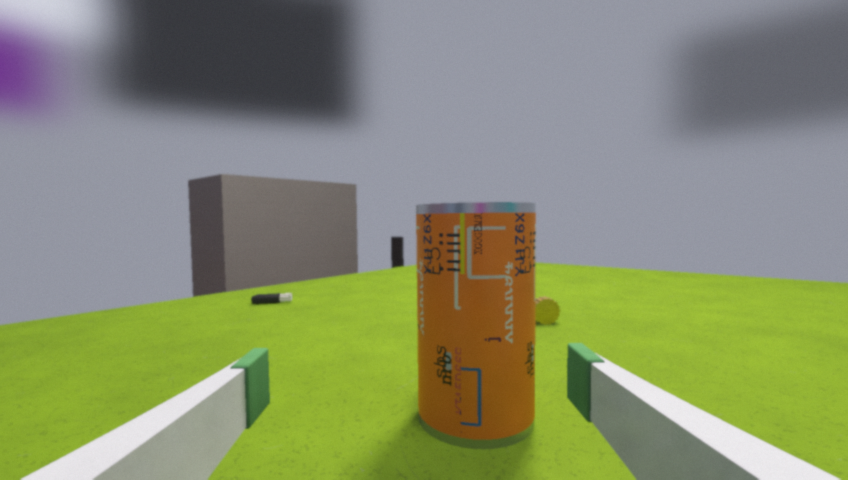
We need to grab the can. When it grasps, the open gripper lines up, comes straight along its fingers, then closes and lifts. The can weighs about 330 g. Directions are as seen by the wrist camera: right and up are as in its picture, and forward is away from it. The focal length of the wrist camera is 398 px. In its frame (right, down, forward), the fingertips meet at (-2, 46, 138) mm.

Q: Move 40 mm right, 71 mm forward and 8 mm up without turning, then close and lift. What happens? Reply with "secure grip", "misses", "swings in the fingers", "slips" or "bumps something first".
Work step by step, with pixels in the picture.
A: Open fingertips: (398, 313) and (593, 311)
Their height above the table: 65 mm
Way in: clear.
The fingers overlap it by 15 mm from their tips.
They meet a corner or a slope.
That's too steep for friction to hold.
Answer: slips
